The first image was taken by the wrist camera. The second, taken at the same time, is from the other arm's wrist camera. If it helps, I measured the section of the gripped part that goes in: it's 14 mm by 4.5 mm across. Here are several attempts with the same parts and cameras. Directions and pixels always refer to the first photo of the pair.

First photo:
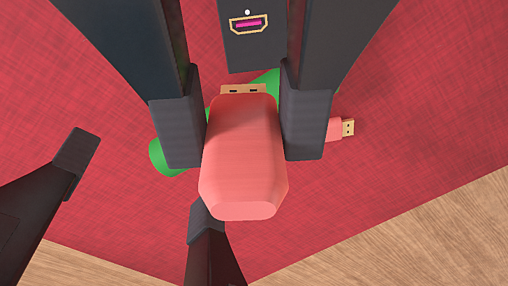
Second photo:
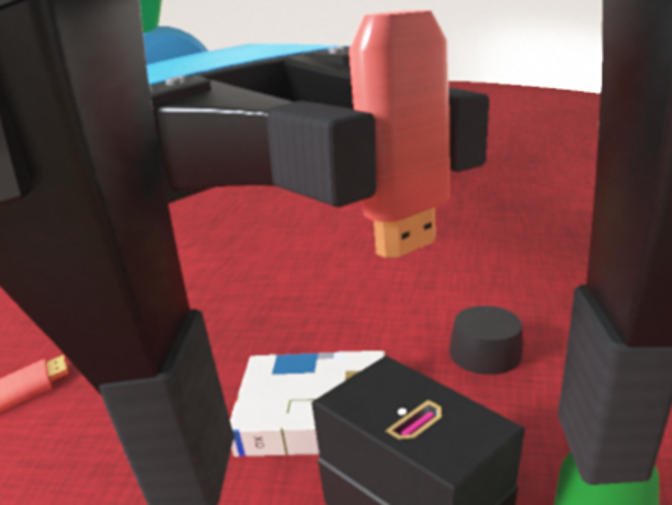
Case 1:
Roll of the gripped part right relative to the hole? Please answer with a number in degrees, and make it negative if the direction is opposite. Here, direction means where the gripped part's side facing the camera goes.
4
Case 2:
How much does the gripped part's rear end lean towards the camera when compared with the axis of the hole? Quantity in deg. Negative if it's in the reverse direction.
0
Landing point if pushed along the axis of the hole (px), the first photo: [239, 30]
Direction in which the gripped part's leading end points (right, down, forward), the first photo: [-0.02, -0.69, 0.73]

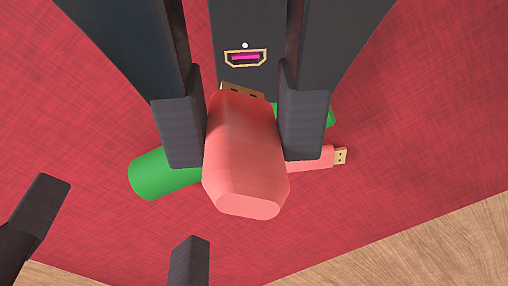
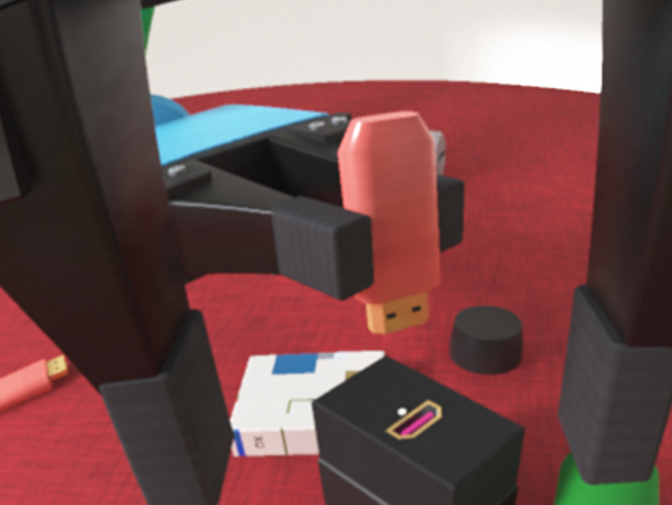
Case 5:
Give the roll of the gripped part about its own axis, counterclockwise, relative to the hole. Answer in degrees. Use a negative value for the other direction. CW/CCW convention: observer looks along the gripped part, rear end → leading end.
-22
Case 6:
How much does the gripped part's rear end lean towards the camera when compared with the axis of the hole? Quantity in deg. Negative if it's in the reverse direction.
3
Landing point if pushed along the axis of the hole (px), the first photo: [238, 52]
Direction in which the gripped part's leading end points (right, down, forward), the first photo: [-0.06, -0.65, 0.75]

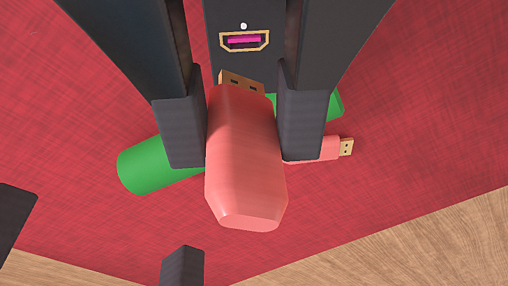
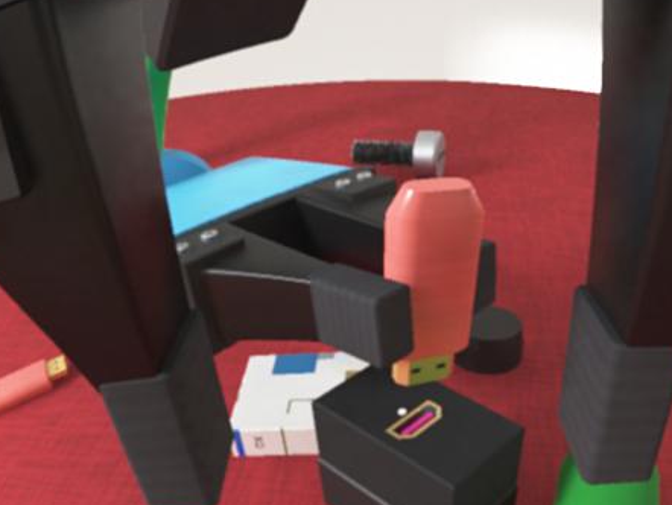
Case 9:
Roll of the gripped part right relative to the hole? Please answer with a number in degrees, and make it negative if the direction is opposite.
27
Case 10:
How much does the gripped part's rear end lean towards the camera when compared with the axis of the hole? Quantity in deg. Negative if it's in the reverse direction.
-4
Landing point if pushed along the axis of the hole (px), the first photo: [238, 53]
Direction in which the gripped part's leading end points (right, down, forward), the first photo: [-0.07, -0.79, 0.61]
